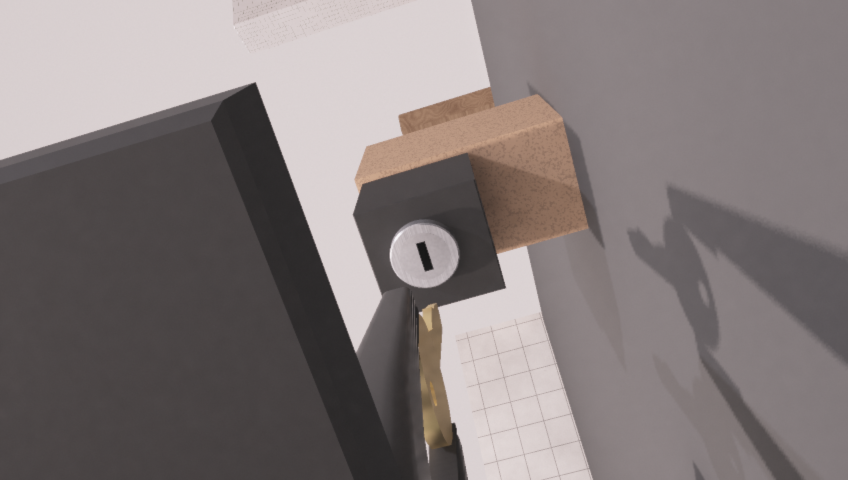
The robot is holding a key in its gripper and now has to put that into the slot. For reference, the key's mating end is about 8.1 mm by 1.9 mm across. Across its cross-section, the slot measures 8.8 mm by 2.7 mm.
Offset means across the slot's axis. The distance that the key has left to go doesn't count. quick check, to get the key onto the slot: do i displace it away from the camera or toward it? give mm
away from the camera, 1.4 mm

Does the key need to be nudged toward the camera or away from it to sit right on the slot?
Away from it

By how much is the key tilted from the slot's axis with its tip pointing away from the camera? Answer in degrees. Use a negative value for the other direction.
+9

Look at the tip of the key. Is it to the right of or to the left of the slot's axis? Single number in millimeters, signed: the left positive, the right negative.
-2.1

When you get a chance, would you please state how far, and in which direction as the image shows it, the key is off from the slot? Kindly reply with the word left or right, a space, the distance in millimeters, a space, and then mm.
right 2.1 mm

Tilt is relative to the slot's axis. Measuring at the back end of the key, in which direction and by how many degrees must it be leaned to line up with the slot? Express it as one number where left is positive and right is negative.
-2°

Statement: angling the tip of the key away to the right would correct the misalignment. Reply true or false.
false

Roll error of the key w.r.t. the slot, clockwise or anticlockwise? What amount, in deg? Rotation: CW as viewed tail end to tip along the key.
clockwise, 1 deg

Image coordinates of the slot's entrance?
[424, 256]

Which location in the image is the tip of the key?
[434, 308]

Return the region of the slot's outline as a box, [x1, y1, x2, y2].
[415, 240, 434, 271]

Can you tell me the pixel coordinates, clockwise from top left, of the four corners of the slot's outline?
[415, 243], [424, 240], [434, 269], [424, 271]

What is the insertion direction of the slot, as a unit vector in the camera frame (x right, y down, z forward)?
[0.00, -0.34, 0.94]

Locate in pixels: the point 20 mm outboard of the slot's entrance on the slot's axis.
[424, 285]

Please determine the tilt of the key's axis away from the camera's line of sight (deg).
17 deg

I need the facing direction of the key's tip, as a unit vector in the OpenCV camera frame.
[0.05, -0.19, 0.98]

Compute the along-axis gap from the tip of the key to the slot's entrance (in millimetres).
36.6 mm

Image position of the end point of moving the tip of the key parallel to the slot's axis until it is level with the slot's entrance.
[432, 251]
